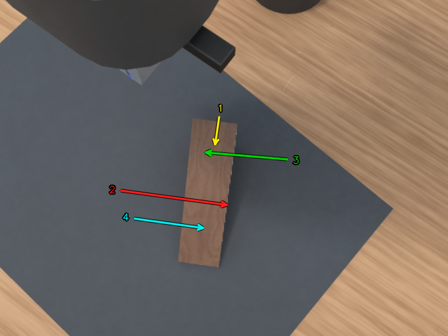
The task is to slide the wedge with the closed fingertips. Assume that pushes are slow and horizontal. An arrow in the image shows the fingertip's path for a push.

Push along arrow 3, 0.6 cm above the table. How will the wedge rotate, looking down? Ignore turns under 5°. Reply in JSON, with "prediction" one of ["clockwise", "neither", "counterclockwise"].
{"prediction": "counterclockwise"}
